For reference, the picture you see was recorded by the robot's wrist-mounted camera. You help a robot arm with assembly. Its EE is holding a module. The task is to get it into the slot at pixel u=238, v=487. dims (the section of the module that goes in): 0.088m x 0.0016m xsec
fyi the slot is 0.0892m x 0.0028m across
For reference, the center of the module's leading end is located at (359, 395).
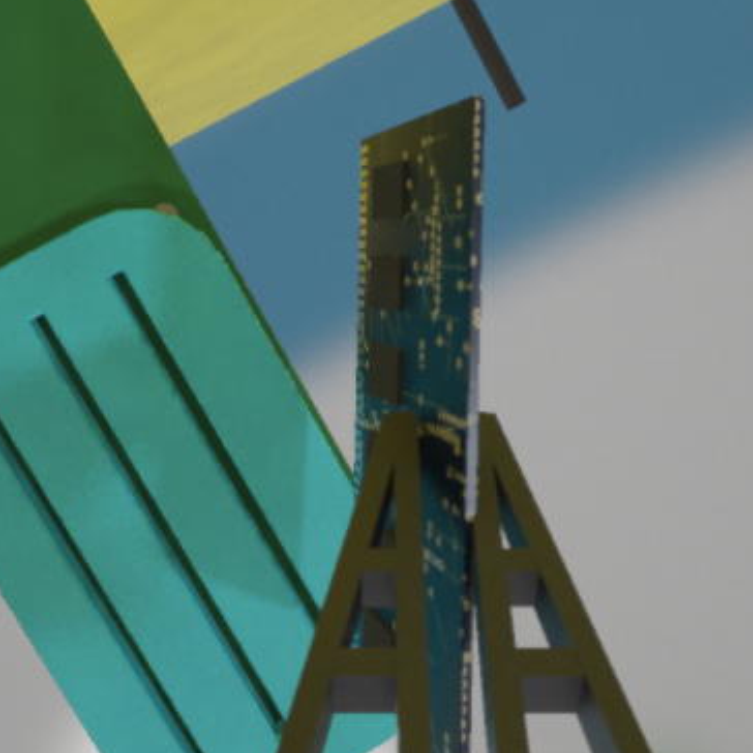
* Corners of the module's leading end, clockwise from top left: (360, 152), (369, 152), (358, 638), (350, 639)
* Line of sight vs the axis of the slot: 15°
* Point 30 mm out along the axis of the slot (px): (238, 542)
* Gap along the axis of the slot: 12.1 mm
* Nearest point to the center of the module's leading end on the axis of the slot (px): (238, 507)
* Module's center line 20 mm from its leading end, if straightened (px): (376, 419)
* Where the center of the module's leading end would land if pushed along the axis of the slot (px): (351, 384)
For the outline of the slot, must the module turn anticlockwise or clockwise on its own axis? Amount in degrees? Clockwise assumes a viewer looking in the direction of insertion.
31° anticlockwise
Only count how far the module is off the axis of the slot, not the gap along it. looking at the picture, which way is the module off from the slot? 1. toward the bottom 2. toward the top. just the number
2
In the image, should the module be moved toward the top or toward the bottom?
Bottom
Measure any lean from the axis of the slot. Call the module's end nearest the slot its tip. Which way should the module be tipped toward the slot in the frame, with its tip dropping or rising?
rising
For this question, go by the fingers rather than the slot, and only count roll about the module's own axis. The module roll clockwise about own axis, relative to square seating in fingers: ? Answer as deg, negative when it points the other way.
1
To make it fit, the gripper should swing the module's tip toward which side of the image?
Right
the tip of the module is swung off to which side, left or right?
left
